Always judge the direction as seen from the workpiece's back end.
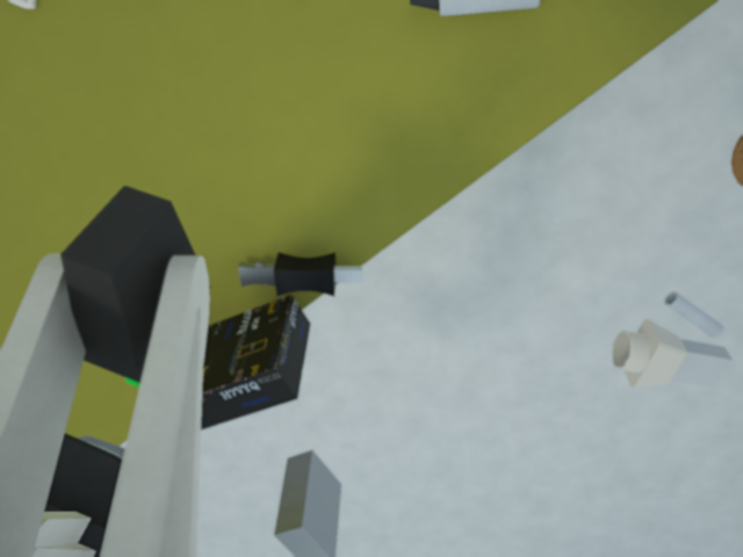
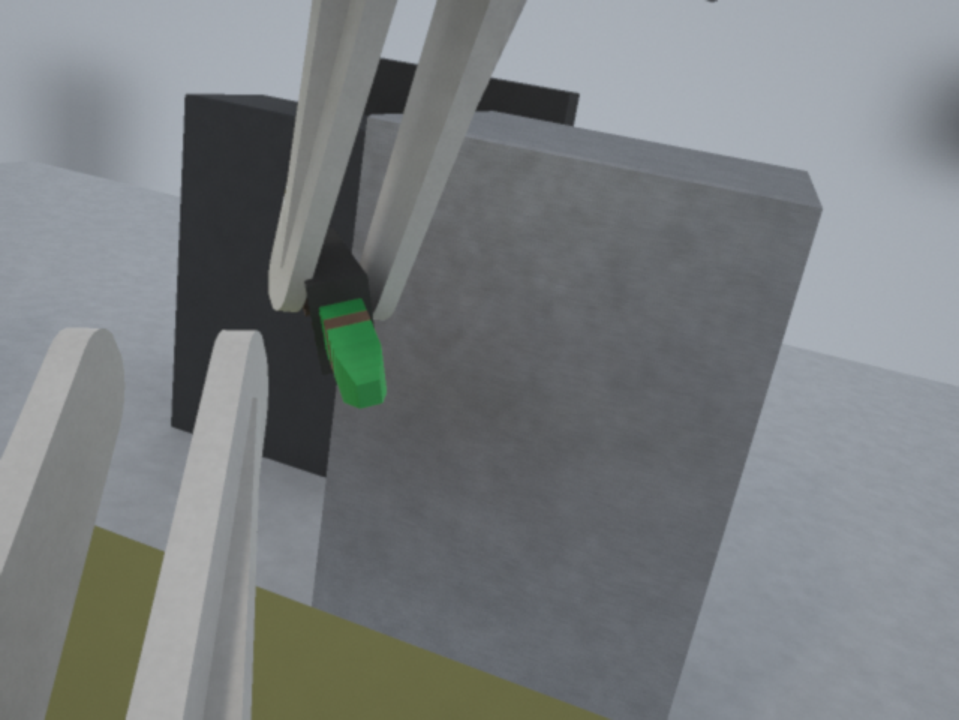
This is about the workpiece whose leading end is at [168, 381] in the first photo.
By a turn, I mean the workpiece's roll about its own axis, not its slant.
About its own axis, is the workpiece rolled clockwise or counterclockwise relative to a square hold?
Clockwise

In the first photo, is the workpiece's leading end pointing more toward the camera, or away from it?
Away

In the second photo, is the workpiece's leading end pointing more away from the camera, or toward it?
Toward
